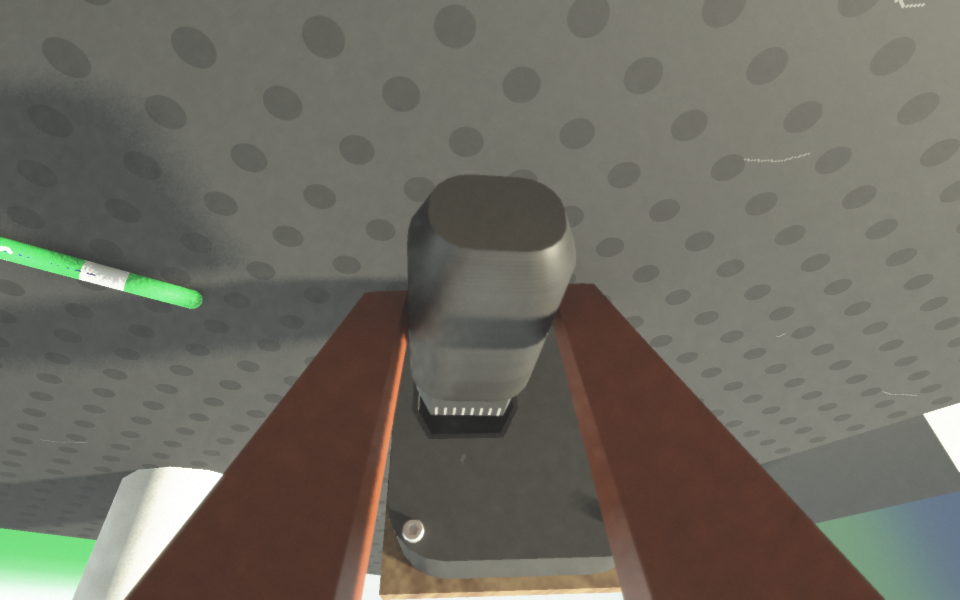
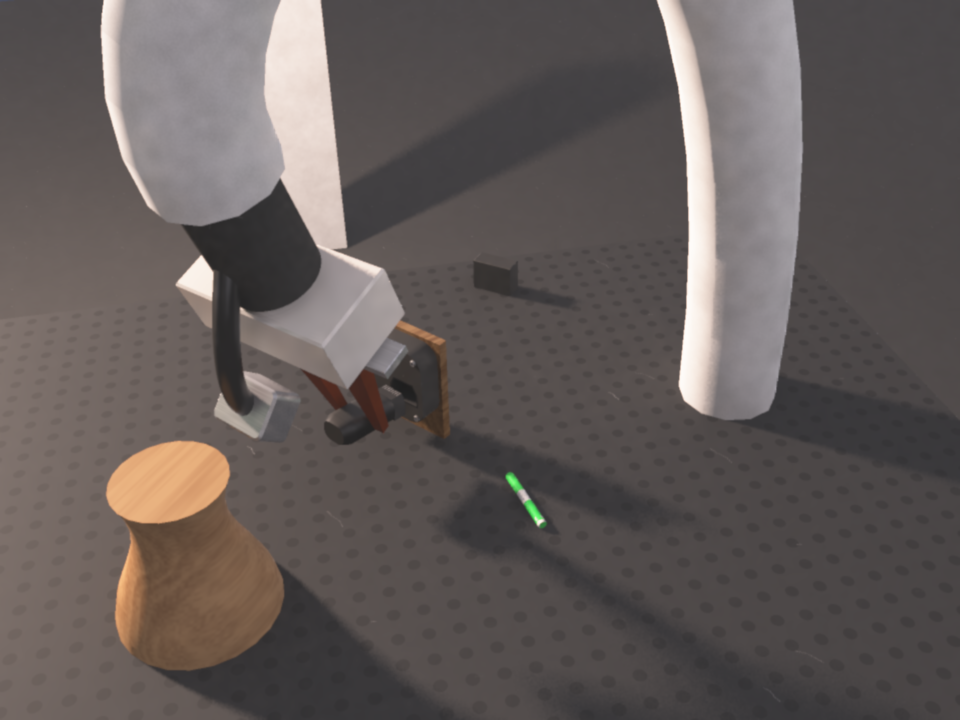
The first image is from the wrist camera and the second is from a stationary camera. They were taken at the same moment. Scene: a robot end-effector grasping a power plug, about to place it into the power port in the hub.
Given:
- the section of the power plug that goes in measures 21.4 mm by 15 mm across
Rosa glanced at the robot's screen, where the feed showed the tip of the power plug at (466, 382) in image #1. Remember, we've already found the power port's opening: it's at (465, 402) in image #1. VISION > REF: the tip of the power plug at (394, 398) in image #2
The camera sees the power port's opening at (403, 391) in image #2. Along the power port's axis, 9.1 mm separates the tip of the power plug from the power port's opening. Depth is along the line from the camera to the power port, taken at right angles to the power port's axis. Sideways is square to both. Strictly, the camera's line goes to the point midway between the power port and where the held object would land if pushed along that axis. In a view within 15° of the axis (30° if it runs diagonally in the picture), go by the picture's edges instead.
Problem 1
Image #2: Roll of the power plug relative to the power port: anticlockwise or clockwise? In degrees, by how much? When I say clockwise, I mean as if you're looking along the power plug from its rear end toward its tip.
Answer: 0 deg

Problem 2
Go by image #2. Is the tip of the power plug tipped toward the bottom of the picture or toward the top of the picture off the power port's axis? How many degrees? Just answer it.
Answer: Down, 6 deg

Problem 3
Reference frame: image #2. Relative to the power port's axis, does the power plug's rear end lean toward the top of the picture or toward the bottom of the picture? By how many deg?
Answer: Up, 6 deg

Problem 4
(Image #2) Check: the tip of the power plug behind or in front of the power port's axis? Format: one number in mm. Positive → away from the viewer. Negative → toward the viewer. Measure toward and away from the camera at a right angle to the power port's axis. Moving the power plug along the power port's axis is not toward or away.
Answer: 0

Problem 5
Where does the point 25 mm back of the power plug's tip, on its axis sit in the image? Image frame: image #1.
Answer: (477, 320)

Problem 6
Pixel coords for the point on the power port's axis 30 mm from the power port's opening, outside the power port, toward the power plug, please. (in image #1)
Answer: (466, 326)

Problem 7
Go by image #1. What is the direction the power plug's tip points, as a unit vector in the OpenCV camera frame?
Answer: [-0.10, 0.57, 0.81]

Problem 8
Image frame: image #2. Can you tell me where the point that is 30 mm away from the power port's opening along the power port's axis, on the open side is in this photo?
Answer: (372, 414)

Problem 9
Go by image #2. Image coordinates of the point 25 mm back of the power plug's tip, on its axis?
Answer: (365, 414)

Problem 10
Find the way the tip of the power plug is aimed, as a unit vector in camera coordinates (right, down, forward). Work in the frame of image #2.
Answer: [0.67, -0.39, 0.63]

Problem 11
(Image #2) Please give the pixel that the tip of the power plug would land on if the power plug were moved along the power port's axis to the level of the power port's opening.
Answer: (403, 391)

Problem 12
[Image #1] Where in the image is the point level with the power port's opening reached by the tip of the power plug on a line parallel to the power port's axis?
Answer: (466, 402)
